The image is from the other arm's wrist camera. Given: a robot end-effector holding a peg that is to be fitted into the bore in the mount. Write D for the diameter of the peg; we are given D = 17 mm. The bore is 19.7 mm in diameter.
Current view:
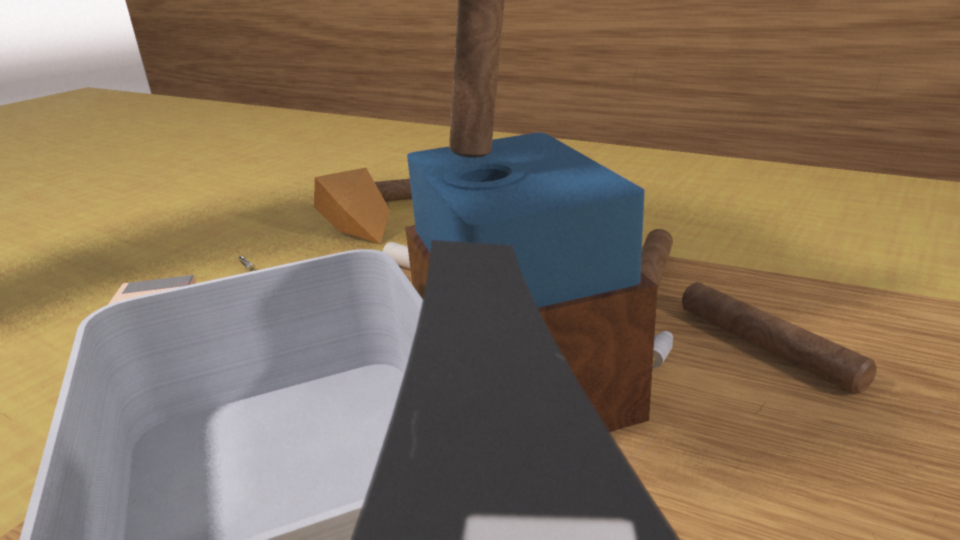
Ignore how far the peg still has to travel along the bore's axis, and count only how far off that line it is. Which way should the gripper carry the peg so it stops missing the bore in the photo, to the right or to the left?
It should carry it to the right.
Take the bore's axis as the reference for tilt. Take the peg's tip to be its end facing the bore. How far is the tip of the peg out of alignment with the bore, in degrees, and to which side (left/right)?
8.3 degrees, left
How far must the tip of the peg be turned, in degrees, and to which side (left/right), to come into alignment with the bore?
8.3 degrees, right
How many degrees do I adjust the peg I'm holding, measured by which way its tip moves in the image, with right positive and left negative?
8.3°
